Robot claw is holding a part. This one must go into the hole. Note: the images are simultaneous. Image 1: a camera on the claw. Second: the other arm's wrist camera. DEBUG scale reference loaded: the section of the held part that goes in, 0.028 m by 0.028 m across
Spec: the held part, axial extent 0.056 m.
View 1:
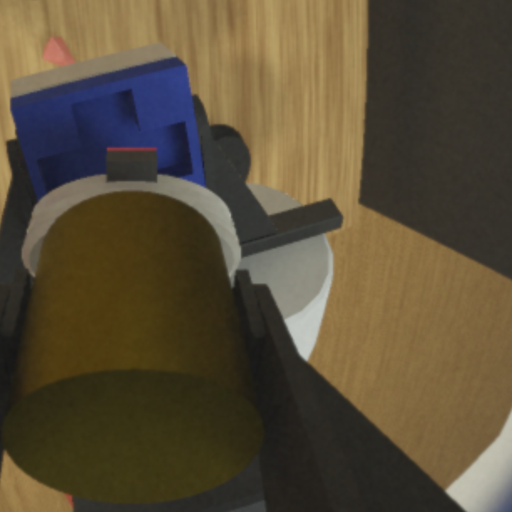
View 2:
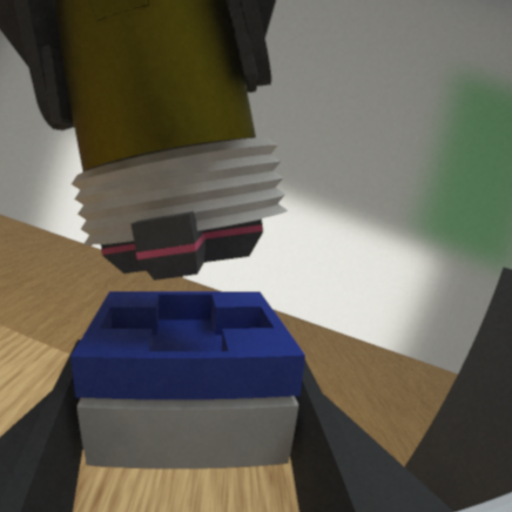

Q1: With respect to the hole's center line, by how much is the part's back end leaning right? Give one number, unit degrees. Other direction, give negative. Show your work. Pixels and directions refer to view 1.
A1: Tip at [131, 205]
50 mm back along its center line: [132, 409]
If it were straight, that would be at [205, 396]
The difference has a component of 72.1 px left
At about 8.16 px/mm, that's 72.1 / 8.16 = 8.8 mm
Its back end leans asin(8.8 / 50) = 10° that way, so its tip points right
So: -10
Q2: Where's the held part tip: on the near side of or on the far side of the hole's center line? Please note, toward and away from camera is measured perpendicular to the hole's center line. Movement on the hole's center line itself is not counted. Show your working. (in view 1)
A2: View 1: tip at [131, 205], hole at [117, 166]
View 2: tip at [187, 261], hole at [186, 317]
Let g be the gap along the axis, d the offset away from view 1's camera, and s the offset to the right in view 1
s ≈ -0.3 mm
In view 1 it looks 7.9 mm out along the axis: 0.44 g + 0.9 d = 7.9
In view 2 it looks 10.0 mm out along the axis: 0.94 g - 0.33 d + 0.05 s = 10.0
Solving: g = 11.7 mm, d = 3.0 mm
So: far side
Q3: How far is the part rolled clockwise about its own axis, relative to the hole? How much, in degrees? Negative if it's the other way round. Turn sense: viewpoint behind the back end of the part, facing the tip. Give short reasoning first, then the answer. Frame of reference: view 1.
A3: Across its tip, its midline runs from [74, 205] to [187, 205]
Matched to the hole, that would run from [75, 214] to [187, 195]
So it's rolled about 11° clockwise
So: 11
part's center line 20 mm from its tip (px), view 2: [167, 149]
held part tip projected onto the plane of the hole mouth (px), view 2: [187, 322]
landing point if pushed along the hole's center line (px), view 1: [120, 179]
